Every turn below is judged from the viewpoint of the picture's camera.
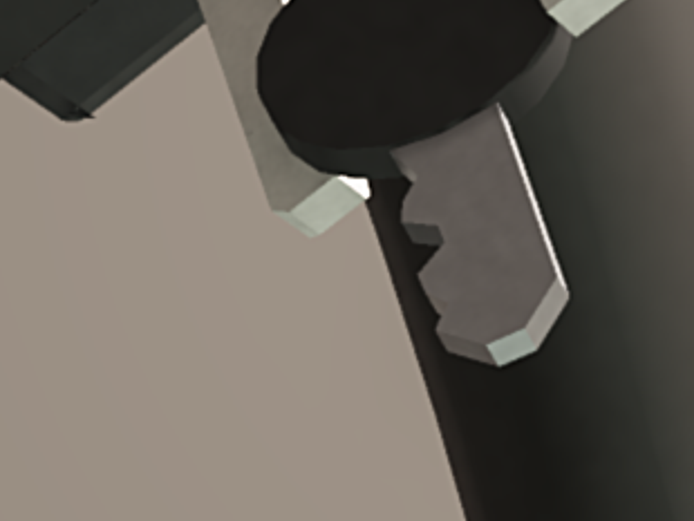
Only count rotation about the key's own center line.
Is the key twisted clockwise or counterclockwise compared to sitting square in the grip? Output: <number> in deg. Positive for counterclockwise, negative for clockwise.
-18

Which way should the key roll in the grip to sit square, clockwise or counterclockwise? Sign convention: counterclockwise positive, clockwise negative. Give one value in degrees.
+18
